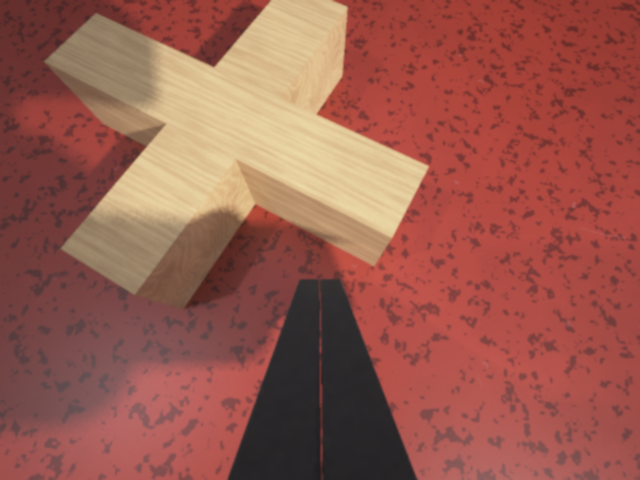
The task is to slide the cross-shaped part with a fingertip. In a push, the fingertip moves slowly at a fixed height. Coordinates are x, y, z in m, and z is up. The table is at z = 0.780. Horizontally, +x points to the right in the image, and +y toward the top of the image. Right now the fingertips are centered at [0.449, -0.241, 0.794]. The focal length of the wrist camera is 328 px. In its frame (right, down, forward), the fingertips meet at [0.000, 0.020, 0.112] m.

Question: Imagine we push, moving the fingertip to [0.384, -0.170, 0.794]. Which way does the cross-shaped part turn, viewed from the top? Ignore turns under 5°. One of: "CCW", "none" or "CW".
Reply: CW

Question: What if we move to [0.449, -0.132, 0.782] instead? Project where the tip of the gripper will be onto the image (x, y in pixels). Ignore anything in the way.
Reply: [320, 77]

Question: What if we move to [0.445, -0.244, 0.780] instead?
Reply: [309, 313]
